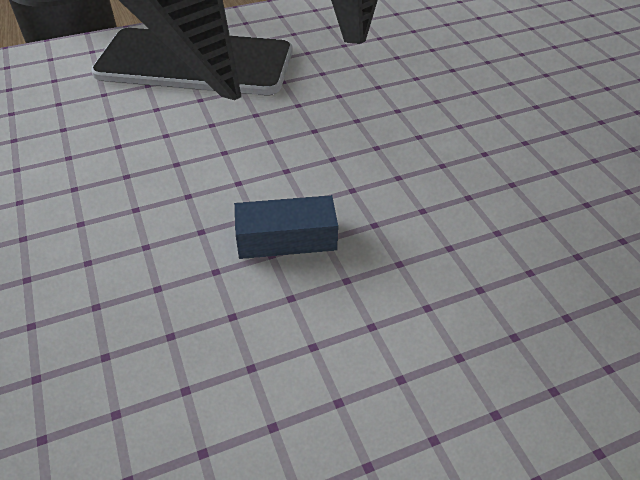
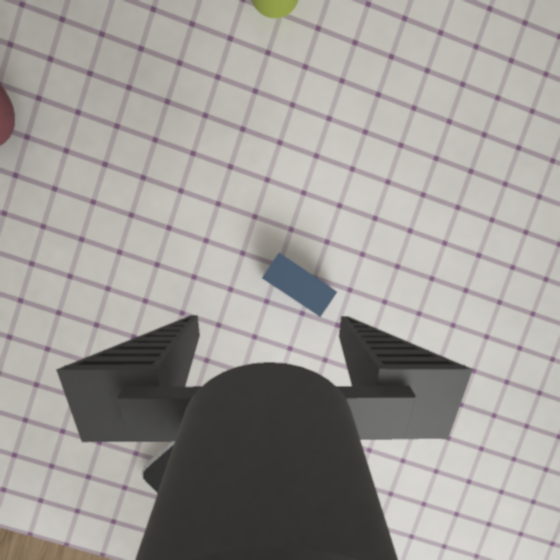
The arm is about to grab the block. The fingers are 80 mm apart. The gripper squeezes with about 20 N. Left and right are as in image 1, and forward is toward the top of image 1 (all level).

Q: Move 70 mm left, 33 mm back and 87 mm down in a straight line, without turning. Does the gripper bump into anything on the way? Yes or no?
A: No
